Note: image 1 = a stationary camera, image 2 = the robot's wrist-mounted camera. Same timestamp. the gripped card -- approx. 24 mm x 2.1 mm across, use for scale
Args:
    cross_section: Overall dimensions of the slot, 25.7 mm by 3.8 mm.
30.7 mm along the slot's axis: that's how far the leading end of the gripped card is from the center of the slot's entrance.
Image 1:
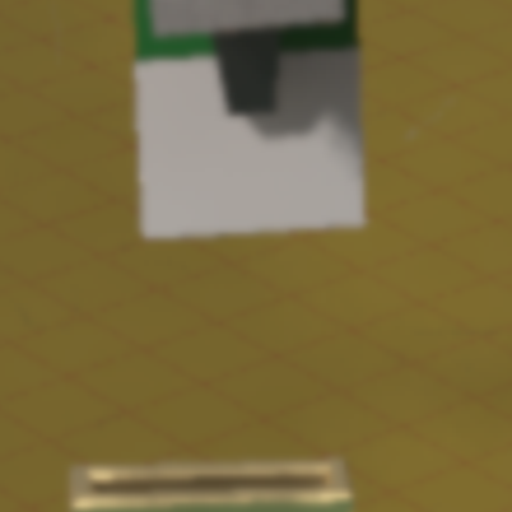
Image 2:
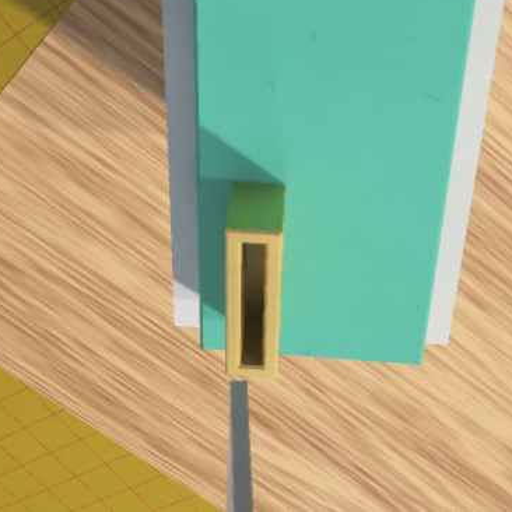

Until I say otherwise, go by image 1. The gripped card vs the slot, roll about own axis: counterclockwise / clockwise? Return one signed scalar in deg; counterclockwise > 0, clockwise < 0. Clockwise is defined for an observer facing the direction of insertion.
-1

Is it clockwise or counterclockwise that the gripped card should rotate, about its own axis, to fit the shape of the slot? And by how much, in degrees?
1° counterclockwise

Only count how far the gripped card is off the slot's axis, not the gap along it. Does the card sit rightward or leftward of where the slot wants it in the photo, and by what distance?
Rightward, 4 mm

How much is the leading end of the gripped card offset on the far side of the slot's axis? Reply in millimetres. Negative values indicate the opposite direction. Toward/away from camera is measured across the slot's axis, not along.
0

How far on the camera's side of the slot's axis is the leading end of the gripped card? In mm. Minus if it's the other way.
0

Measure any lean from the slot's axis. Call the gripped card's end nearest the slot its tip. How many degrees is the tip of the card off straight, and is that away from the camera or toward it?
7°, away from the camera
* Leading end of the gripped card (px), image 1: (253, 227)
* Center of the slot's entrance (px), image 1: (211, 480)
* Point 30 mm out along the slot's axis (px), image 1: (217, 234)
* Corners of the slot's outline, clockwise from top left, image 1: (93, 475), (326, 468), (328, 485), (94, 491)
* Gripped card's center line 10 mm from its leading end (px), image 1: (251, 149)
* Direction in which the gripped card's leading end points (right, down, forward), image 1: [-0.01, 0.90, 0.43]
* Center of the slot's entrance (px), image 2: (252, 308)
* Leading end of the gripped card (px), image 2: (236, 442)
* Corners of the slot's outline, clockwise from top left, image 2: (240, 244), (265, 245), (262, 368), (239, 366)
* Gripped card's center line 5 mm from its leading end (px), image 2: (237, 476)
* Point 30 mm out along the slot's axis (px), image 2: (236, 458)
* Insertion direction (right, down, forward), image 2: [0.12, -0.49, 0.86]
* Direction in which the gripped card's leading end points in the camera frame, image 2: [0.01, -0.55, 0.84]
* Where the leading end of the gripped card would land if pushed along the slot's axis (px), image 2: (252, 289)
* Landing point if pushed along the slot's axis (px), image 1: (247, 479)
